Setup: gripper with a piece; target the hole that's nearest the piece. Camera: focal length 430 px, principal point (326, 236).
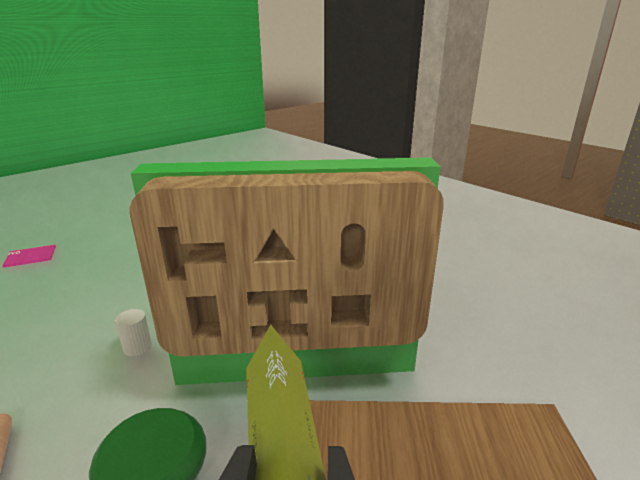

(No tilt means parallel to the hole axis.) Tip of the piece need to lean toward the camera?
Yes
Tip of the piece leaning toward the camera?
No
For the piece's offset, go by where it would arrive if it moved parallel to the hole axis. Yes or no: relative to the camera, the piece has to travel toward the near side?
No
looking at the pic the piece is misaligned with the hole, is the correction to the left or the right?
to the left
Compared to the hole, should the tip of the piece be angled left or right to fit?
Right.
